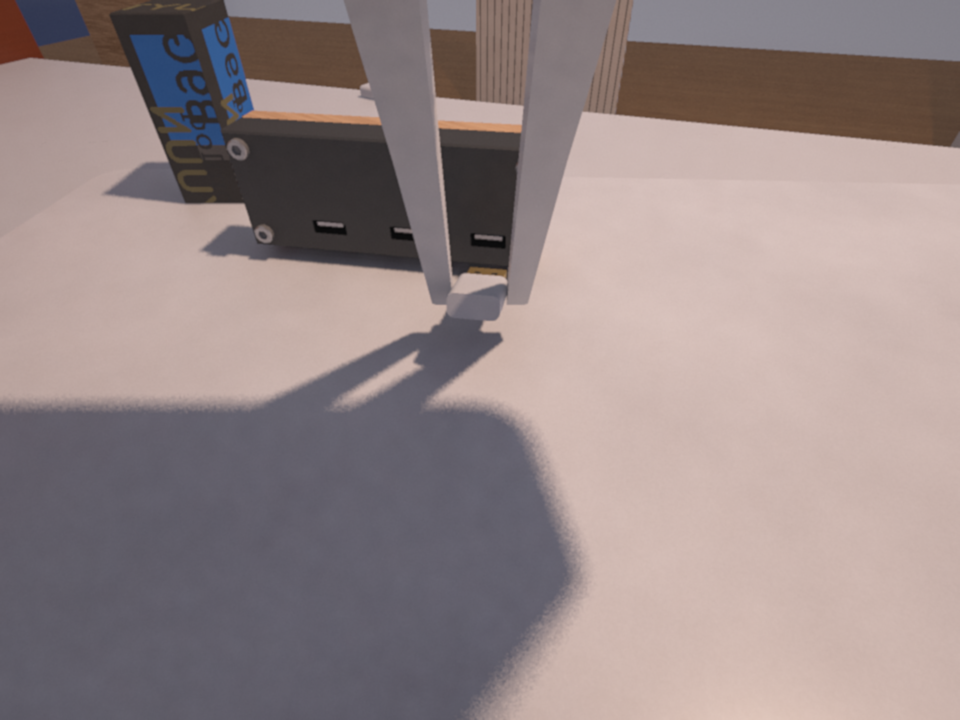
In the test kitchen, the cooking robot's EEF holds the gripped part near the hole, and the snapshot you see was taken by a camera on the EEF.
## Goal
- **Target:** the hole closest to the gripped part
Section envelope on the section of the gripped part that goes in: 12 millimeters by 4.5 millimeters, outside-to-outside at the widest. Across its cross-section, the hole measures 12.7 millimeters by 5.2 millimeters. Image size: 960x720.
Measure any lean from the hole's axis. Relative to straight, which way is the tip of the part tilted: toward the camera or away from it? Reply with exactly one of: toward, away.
away
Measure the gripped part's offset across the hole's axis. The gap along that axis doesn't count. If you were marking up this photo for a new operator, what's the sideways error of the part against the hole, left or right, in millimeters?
Right, 3.5 mm
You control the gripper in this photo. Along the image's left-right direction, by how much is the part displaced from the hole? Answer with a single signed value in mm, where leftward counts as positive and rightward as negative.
-3.5 mm
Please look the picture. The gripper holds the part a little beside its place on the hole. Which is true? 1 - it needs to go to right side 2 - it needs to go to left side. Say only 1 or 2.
2
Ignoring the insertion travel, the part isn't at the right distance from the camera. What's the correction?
Bring it closer to the camera.
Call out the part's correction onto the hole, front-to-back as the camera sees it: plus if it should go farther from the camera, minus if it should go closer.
-1.1 mm
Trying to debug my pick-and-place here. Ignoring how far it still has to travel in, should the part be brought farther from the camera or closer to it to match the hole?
Closer
